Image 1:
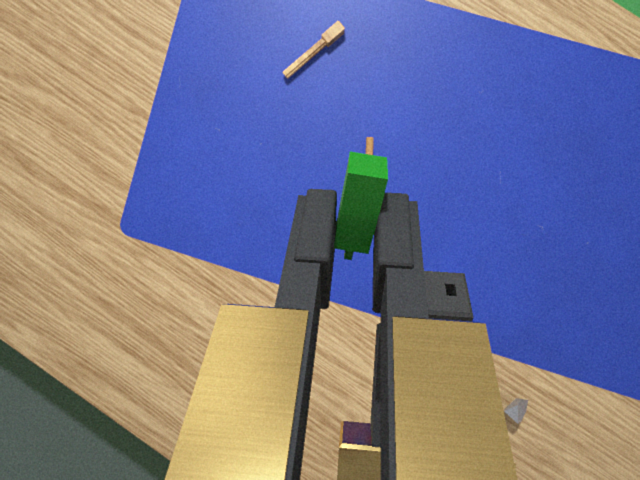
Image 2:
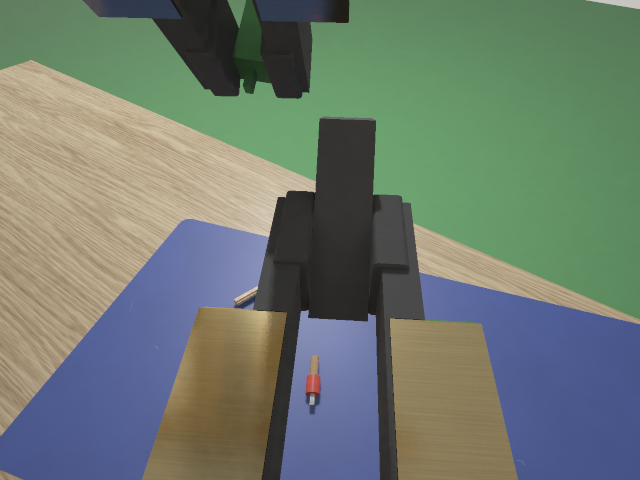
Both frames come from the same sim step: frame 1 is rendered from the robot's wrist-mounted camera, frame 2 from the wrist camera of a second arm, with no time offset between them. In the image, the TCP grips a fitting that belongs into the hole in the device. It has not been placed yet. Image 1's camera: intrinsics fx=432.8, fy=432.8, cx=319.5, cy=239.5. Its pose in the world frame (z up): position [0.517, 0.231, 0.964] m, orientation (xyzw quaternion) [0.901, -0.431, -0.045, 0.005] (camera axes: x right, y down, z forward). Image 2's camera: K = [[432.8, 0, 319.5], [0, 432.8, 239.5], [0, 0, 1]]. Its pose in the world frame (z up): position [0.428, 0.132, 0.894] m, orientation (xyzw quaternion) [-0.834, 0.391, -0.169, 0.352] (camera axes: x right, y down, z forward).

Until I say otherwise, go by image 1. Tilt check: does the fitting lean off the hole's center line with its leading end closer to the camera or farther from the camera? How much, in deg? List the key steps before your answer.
If it were straight, the fitting would be seen about 46° from end-on
It's seen about 50° from end-on
Its tail end leans 50 - 46 = 4° farther from the camera, so its leading end points closer to the camera
=> 4° closer
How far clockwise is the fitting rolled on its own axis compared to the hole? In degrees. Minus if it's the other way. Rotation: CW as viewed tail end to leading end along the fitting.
0
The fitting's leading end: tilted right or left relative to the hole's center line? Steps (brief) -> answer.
Leading end at (348, 255)
20 mm back along its center line: (360, 198)
If it were straight, that would be at (350, 200)
The difference has a component of 9.0 px right
At about 3.81 px/mm, that's 9.0 / 3.81 = 2.4 mm
Its tail end leans asin(2.4 / 20) = 7° that way, so its leading end points left
=> Left
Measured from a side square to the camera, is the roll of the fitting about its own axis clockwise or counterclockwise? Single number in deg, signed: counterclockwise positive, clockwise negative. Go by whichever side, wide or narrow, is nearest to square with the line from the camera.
+6
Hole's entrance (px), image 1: (450, 289)
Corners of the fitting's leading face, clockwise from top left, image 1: (344, 250), (352, 251), (351, 260), (343, 259)
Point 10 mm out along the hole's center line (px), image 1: (457, 266)
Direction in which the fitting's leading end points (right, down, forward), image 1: [-0.13, 0.77, 0.63]
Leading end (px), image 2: (248, 90)
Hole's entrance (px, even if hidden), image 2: (354, 129)
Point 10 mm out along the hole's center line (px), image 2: (355, 95)
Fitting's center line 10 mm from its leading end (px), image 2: (255, 59)
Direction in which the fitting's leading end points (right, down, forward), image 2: [-0.19, 0.97, -0.17]
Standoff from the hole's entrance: 10.9 mm
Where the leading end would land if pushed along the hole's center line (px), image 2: (245, 126)
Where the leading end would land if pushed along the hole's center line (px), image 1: (346, 280)
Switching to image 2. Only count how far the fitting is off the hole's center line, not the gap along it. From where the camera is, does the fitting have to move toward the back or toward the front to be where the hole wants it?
front
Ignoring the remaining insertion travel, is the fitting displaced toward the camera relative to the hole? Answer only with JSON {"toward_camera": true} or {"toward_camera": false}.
{"toward_camera": false}
